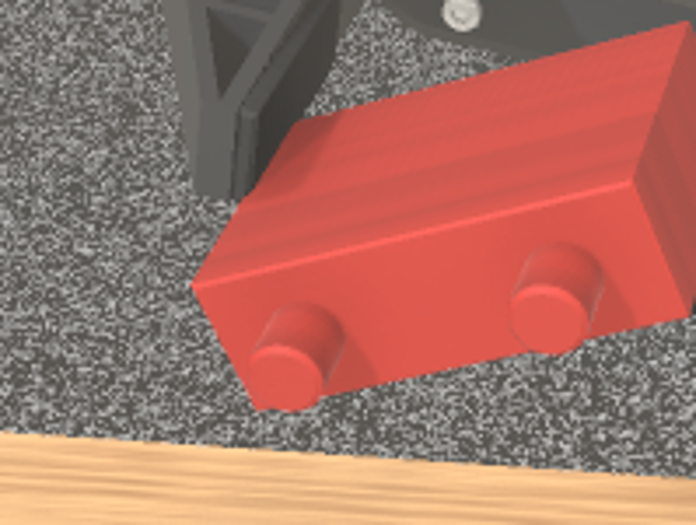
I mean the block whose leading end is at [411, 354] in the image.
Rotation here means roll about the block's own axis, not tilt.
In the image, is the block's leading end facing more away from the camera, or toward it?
toward

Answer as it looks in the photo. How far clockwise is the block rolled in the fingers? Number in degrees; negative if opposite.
-30.5
